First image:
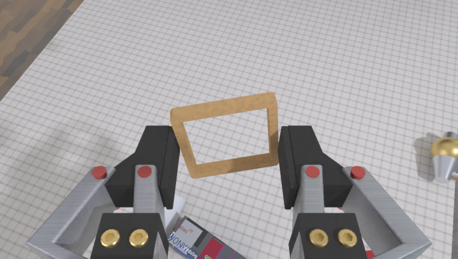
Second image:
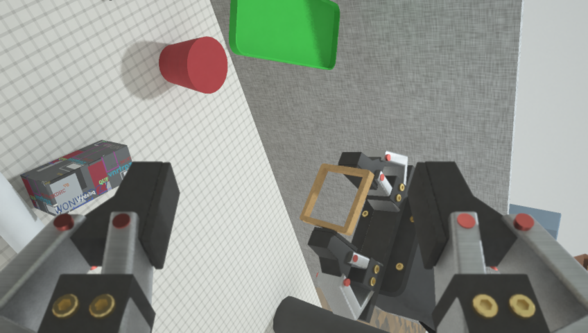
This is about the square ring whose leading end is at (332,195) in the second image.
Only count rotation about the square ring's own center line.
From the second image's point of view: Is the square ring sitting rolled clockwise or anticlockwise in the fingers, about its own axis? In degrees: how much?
clockwise, 7°
